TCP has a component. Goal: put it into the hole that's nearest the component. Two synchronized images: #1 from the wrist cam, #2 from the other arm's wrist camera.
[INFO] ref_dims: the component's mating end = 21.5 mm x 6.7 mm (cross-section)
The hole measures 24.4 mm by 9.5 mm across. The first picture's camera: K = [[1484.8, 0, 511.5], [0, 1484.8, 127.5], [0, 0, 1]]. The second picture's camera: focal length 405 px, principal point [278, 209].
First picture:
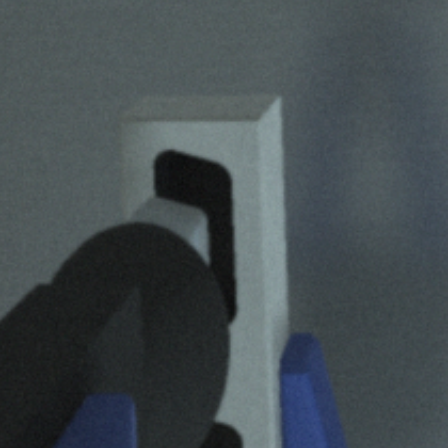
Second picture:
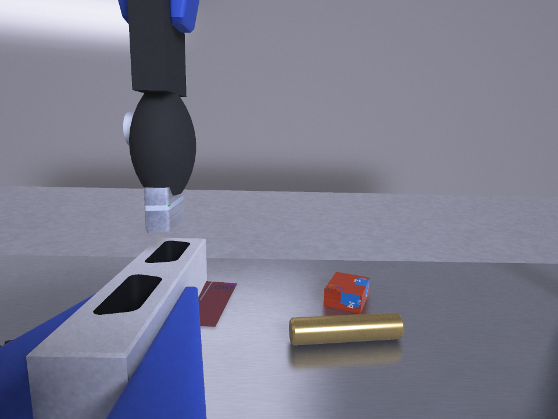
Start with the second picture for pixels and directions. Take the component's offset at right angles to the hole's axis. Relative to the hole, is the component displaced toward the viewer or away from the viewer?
Toward the viewer
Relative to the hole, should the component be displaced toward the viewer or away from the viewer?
Away from the viewer
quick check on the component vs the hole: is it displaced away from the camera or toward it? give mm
toward the camera, 2.0 mm
